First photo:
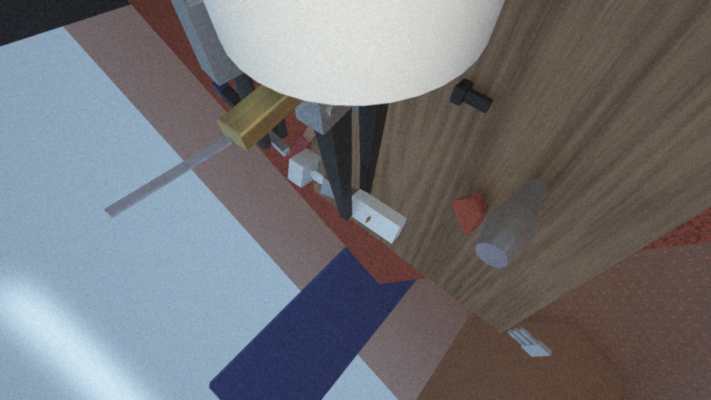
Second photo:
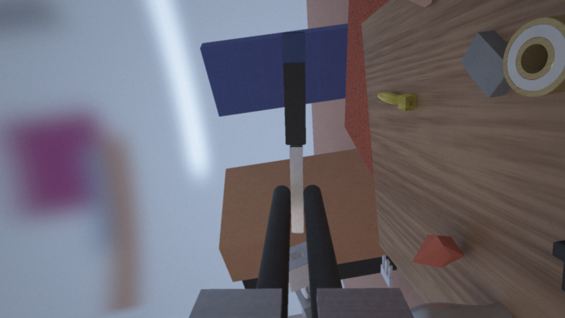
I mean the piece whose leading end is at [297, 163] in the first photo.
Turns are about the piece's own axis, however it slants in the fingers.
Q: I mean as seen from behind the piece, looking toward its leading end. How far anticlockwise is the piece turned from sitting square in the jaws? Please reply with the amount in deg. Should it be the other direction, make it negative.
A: -21

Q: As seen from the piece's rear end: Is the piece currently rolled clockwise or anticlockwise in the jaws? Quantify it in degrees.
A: Clockwise, 21°
